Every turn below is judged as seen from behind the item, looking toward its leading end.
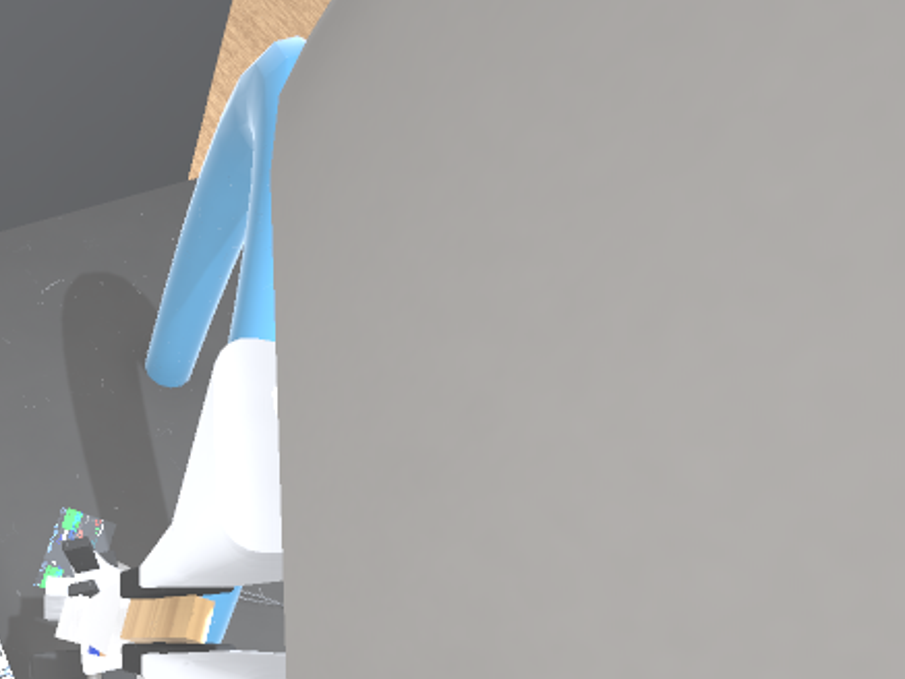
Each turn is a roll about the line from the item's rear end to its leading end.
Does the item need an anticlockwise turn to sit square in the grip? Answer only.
Yes
